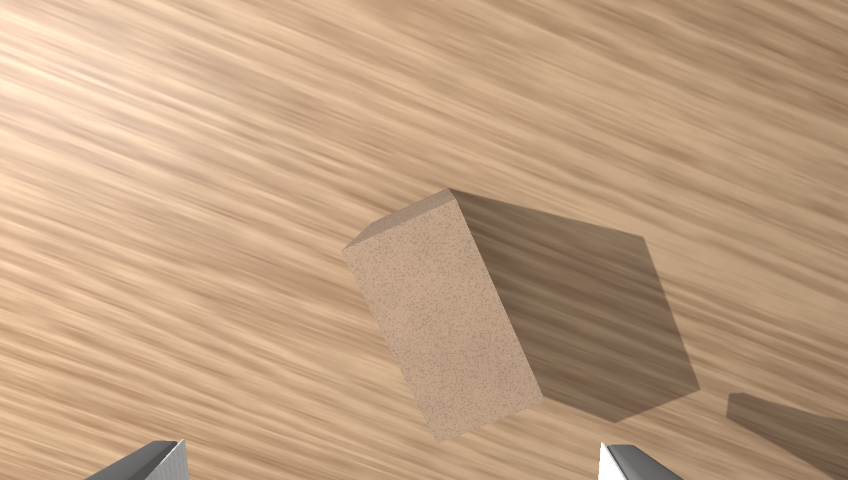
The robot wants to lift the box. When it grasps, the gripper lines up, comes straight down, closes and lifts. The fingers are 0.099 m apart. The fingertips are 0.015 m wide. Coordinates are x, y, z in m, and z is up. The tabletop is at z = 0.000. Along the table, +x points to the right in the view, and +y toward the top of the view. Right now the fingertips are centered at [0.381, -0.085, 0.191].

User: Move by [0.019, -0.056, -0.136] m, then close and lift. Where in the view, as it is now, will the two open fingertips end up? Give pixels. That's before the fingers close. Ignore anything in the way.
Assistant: [362, 388] and [532, 389]

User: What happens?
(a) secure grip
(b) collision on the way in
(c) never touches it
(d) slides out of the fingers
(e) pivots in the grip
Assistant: d

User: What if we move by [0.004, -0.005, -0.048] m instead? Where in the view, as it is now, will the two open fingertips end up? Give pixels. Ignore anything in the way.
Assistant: [278, 384] and [557, 385]

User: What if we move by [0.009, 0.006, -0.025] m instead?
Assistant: [265, 388] and [598, 390]

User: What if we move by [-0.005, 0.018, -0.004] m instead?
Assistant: [169, 388] and [577, 391]

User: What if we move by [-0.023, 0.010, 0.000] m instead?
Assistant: [89, 426] and [503, 429]

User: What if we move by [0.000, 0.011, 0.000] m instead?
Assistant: [183, 426] and [602, 429]

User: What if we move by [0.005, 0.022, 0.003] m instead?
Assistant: [191, 388] and [635, 390]
